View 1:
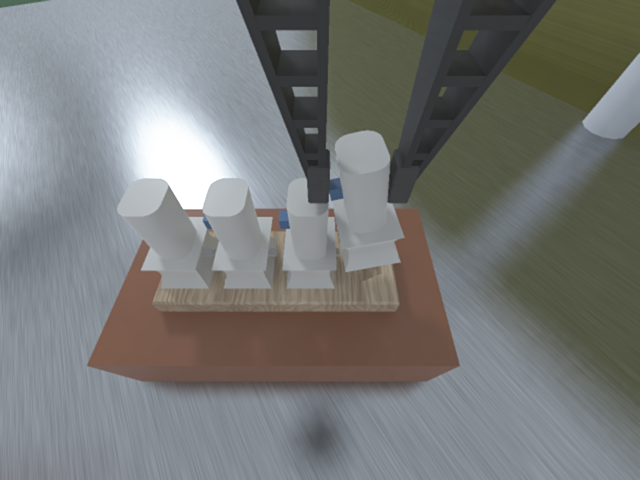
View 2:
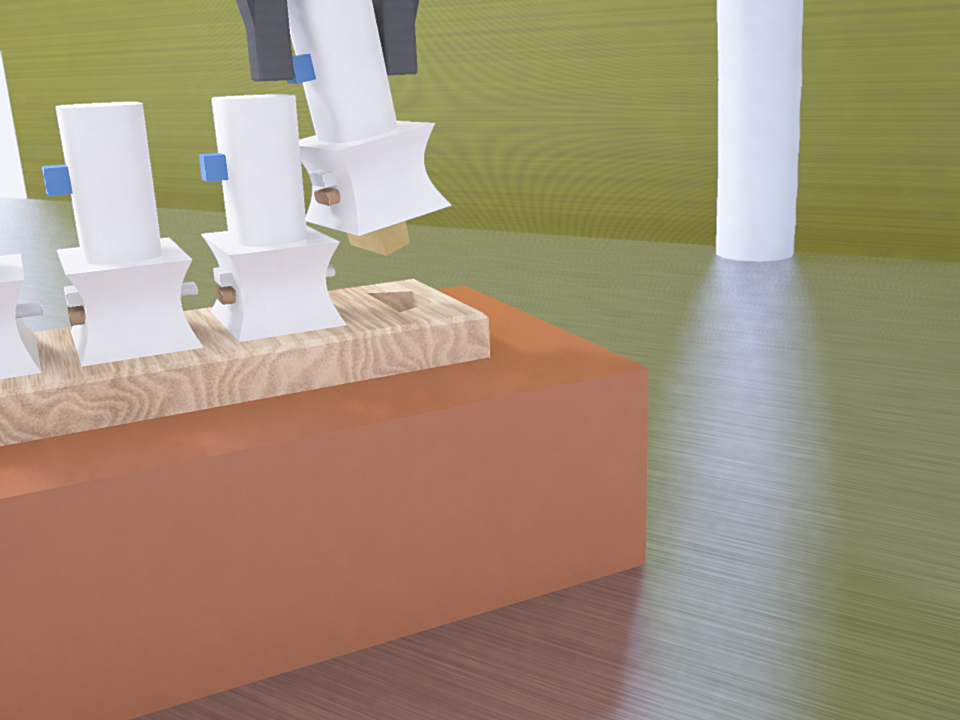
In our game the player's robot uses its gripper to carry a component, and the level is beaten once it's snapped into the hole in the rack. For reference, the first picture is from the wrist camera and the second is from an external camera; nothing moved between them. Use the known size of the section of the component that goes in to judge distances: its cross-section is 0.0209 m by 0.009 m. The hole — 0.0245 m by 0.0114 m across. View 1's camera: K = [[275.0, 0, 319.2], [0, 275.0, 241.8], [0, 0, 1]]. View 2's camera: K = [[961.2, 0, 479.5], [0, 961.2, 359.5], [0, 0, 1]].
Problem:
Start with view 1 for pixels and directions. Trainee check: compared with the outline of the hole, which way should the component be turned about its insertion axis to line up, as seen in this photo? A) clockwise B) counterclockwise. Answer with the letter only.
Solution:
A
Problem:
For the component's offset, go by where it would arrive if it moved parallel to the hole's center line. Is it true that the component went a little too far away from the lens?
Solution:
No
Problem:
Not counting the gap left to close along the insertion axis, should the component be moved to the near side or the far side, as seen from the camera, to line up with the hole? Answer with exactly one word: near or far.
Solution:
far
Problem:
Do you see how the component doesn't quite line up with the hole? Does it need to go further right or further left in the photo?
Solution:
It needs to go further right.
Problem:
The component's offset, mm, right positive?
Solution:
-4.2 mm
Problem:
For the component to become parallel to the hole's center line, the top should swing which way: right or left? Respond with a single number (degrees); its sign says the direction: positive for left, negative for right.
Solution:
-9
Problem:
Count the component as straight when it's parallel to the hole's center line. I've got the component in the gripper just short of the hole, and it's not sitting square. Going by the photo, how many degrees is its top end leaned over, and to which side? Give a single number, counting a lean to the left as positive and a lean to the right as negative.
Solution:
9°
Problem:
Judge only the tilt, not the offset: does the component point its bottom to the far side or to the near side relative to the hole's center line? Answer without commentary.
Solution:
far side
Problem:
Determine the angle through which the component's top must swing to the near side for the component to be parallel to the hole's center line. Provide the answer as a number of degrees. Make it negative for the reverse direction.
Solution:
-4
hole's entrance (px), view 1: [370, 261]
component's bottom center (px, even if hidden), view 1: [366, 247]
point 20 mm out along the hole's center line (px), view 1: [376, 242]
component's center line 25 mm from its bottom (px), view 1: [364, 218]
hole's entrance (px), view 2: [402, 299]
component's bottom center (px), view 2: [383, 245]
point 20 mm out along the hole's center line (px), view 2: [397, 223]
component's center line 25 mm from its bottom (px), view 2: [360, 148]
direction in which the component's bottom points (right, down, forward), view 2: [0.18, 0.91, 0.37]
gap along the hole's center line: 14.9 mm
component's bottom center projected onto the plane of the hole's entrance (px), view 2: [386, 301]
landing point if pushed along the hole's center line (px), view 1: [362, 262]
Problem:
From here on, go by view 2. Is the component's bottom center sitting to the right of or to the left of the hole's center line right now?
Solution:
left
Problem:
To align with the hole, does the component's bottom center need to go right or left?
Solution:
right
